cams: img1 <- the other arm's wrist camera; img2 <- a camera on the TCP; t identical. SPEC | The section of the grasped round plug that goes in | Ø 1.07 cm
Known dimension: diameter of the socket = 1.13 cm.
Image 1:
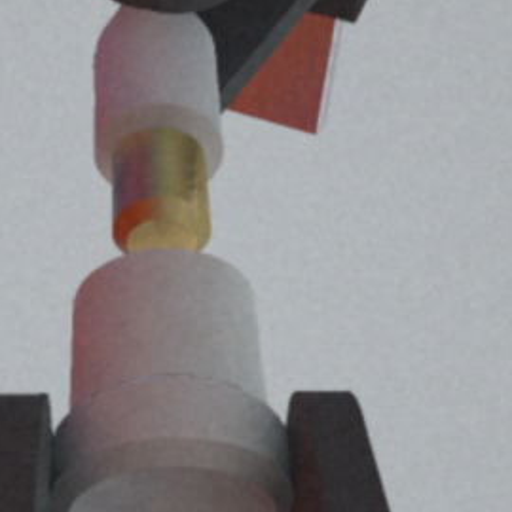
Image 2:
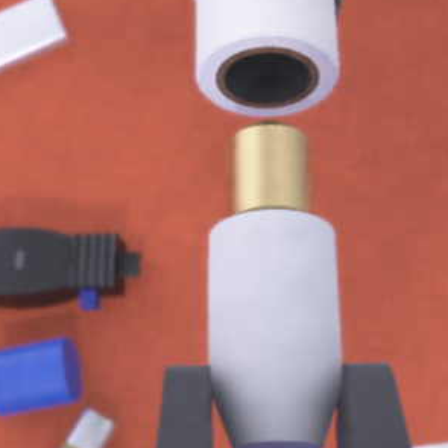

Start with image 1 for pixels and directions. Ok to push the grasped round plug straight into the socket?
Yes. It's lined up and straight, so slide it straight in.
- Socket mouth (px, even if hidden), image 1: (164, 306)
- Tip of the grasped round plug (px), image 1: (161, 243)
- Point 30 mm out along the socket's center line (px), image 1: (157, 111)
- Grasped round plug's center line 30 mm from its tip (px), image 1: (155, 65)
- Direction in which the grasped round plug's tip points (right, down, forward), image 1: [0.02, 0.76, -0.65]
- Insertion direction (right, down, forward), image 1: [0.02, 0.76, -0.65]
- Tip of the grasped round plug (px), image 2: (269, 137)
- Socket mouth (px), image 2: (267, 79)
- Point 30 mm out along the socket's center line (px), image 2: (273, 294)
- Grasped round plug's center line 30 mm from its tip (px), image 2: (275, 367)
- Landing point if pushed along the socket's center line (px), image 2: (267, 79)
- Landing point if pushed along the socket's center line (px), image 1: (164, 306)
